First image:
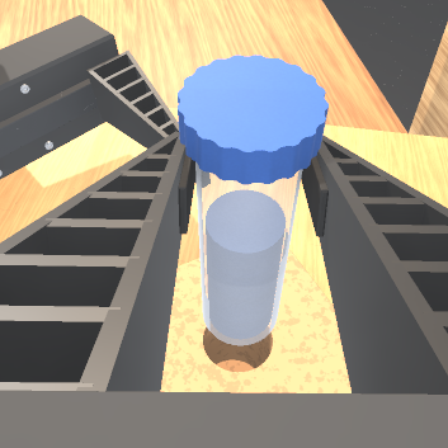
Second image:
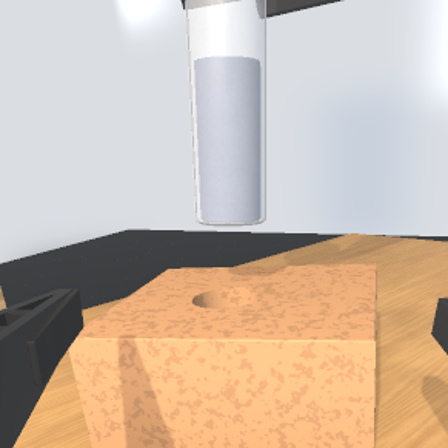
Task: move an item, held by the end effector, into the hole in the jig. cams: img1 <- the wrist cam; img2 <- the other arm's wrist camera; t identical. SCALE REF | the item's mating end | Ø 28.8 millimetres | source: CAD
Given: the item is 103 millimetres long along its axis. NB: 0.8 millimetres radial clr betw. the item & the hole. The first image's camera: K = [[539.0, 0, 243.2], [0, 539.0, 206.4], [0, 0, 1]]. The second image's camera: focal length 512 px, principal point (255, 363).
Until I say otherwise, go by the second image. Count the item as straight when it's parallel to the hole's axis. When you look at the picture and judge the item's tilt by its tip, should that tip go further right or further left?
The tip should go further right.
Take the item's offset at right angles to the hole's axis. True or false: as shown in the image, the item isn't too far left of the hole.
True
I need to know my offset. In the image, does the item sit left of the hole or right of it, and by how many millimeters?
Right of it, 4.6 mm
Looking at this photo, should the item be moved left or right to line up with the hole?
It should be moved left.
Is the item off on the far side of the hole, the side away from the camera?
Yes
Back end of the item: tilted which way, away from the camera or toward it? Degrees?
Away from the camera, 2°
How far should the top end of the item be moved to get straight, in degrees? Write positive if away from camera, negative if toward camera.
-2°
